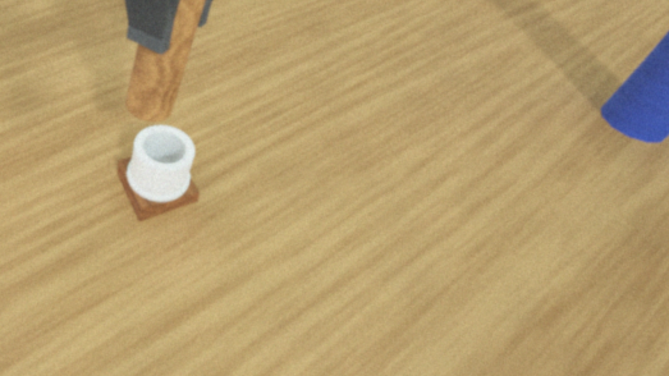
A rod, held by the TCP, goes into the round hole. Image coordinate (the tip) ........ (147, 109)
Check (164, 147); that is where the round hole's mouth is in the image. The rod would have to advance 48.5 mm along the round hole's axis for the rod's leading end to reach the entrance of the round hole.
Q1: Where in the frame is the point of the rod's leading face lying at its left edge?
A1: (128, 105)
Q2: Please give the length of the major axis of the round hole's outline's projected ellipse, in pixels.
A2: 44 px
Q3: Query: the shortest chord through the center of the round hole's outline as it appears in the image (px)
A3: 32 px
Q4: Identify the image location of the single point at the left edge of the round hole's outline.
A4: (143, 142)
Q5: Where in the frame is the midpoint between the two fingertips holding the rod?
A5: (168, 30)
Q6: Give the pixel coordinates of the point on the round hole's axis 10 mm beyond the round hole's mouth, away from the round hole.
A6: (166, 136)
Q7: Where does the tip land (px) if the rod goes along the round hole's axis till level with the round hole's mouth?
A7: (138, 166)
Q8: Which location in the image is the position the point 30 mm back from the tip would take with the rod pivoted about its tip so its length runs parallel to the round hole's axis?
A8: (155, 66)
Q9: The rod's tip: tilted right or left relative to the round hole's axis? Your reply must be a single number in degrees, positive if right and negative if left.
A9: -4
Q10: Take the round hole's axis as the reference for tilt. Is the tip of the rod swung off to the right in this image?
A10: No.
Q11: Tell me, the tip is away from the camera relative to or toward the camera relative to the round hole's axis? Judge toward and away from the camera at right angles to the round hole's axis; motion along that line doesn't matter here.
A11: toward
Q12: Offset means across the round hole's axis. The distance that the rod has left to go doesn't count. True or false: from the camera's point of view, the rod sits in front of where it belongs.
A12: True
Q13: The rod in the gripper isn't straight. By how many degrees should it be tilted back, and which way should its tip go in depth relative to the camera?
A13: 11°, tip away from the camera
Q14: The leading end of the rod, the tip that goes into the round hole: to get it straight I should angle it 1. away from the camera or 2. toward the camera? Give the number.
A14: 1
